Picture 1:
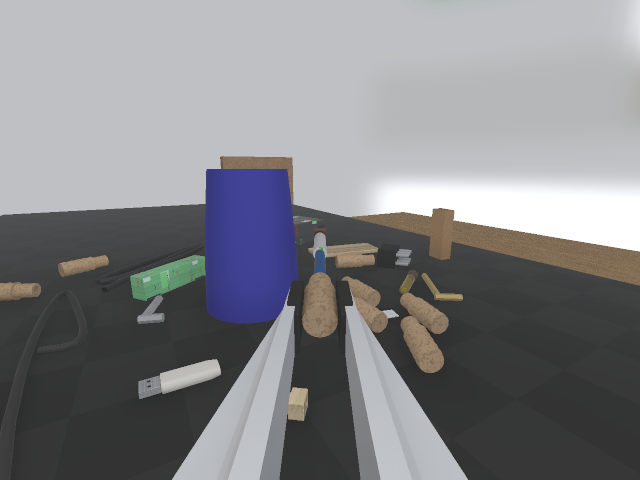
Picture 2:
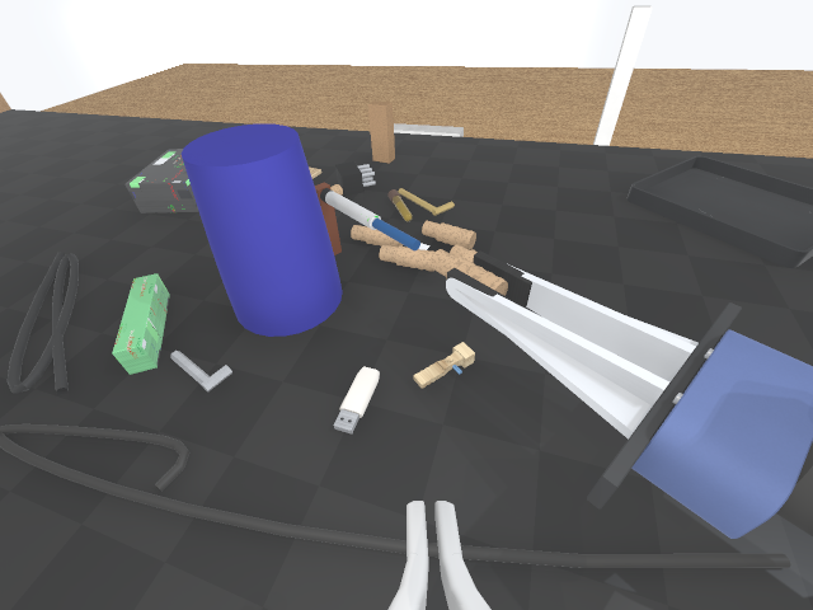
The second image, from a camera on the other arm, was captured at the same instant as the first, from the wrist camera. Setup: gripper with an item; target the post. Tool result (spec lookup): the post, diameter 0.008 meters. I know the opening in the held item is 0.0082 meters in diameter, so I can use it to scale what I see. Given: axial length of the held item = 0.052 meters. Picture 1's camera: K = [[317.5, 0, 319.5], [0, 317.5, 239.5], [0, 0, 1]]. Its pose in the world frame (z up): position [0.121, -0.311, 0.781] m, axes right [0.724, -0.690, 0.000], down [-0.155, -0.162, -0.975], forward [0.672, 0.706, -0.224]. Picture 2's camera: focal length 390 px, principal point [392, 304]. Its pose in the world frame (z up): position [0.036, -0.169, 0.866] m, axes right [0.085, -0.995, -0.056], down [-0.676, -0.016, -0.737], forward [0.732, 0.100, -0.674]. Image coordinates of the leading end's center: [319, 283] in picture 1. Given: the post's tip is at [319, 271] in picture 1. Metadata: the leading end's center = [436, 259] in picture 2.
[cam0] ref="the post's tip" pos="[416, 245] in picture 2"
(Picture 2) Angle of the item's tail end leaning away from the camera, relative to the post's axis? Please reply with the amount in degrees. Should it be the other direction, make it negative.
0
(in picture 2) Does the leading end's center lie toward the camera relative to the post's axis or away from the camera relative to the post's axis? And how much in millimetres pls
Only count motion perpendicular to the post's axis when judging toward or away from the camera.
away, 1.0 mm
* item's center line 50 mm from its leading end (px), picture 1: [319, 319]
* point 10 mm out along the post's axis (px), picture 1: [319, 275]
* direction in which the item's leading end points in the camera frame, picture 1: [0.00, -0.22, 0.97]
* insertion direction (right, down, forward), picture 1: [0.00, -0.22, 0.97]
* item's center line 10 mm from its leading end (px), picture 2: [447, 265]
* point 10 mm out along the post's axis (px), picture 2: [426, 251]
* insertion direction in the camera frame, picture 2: [-0.66, -0.48, 0.58]
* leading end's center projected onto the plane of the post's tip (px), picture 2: [416, 247]
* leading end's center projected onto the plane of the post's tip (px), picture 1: [319, 273]
